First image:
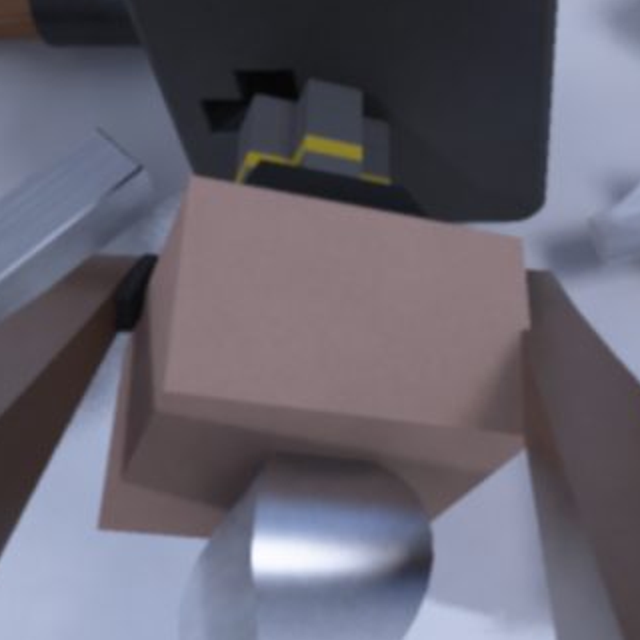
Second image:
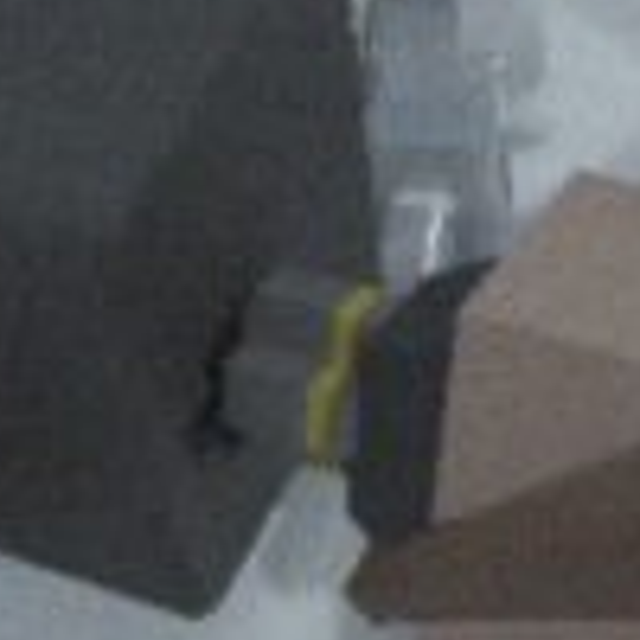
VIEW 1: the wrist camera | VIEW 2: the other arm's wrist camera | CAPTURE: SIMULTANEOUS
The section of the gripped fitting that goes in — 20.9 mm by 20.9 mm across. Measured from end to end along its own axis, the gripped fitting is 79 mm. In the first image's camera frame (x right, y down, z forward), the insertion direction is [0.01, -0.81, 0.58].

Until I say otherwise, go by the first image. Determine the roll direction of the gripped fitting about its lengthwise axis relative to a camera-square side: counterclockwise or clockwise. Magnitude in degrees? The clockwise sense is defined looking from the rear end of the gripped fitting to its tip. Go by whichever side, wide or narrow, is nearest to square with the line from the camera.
15° clockwise
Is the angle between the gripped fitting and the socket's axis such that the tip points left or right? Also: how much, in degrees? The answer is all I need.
2° left
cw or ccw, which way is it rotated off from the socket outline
cw
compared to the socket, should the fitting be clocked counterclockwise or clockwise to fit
counterclockwise
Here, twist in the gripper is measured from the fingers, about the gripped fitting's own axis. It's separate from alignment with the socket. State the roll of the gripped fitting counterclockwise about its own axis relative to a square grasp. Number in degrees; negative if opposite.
-19
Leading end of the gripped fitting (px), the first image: [315, 123]
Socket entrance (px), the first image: [276, 116]
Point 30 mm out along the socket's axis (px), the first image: [254, 291]
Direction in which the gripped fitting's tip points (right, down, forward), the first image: [-0.03, -0.82, 0.57]
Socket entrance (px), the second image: [230, 386]
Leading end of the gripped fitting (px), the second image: [257, 356]
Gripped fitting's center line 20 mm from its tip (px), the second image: [413, 401]
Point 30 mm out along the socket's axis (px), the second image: [465, 461]
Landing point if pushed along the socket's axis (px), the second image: [253, 354]
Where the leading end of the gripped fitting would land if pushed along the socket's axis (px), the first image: [315, 120]
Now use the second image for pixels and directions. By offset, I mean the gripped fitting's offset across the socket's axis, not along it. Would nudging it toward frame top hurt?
Yes
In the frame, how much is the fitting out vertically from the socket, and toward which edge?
4 mm, toward the top edge
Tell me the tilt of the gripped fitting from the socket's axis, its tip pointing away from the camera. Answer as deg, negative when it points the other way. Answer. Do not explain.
-2
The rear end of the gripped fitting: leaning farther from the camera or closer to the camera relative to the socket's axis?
Farther
